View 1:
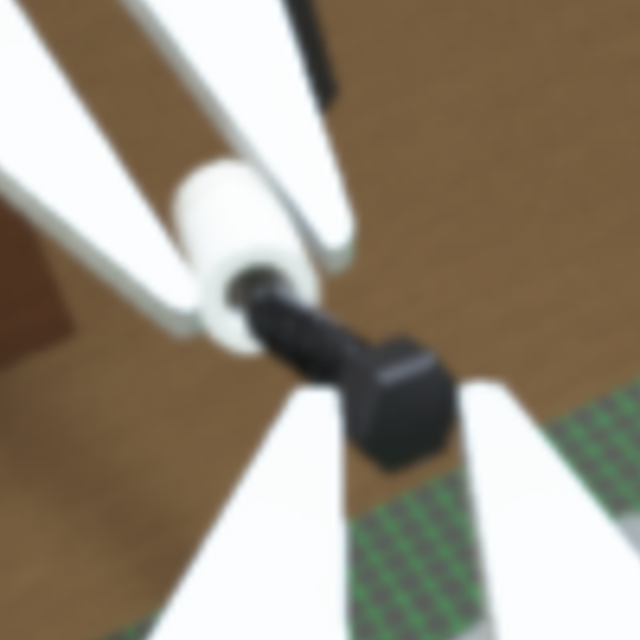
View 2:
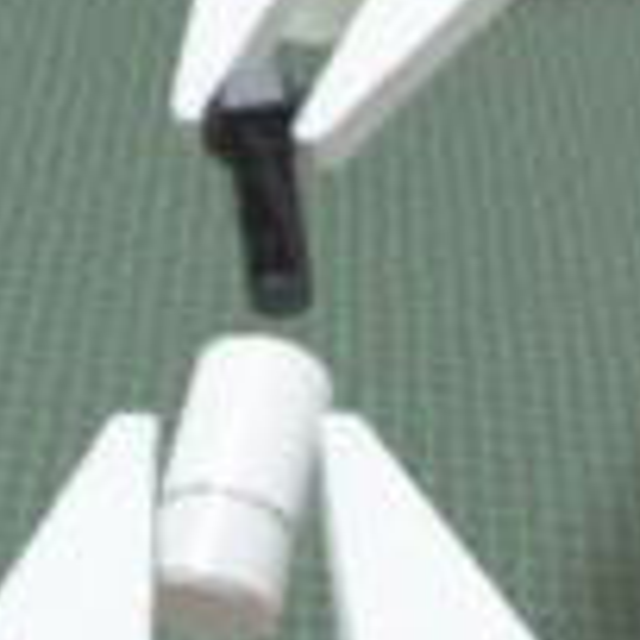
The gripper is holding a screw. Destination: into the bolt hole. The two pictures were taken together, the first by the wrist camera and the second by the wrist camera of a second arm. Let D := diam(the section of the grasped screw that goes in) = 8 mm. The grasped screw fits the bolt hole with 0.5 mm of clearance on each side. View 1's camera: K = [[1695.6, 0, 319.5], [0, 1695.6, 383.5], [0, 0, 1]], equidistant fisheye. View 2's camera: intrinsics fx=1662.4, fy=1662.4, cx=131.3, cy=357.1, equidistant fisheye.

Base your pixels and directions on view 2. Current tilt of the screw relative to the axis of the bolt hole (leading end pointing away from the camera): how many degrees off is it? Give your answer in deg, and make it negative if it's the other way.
-4

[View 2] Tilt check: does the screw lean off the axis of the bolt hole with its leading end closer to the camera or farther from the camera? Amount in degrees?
4 deg closer

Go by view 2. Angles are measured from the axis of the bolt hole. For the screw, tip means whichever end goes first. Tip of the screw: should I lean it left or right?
Left.

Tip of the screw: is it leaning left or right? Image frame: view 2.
Right.

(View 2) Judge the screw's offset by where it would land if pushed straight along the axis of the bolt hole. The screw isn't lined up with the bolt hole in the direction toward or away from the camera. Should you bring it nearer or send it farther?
Farther
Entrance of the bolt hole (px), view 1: (259, 298)
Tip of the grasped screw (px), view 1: (270, 315)
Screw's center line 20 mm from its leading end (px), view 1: (353, 374)
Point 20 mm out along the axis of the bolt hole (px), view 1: (287, 368)
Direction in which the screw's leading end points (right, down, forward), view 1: [-0.49, -0.36, 0.79]
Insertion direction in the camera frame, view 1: [-0.20, -0.46, 0.87]
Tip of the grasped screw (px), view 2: (282, 299)
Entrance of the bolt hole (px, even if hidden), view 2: (265, 380)
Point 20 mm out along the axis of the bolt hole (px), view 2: (300, 247)
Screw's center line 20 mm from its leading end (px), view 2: (263, 174)
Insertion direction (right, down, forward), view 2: [-0.26, 0.78, -0.57]
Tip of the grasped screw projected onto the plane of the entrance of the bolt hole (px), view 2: (263, 368)
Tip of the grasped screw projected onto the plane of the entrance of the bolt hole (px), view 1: (257, 282)
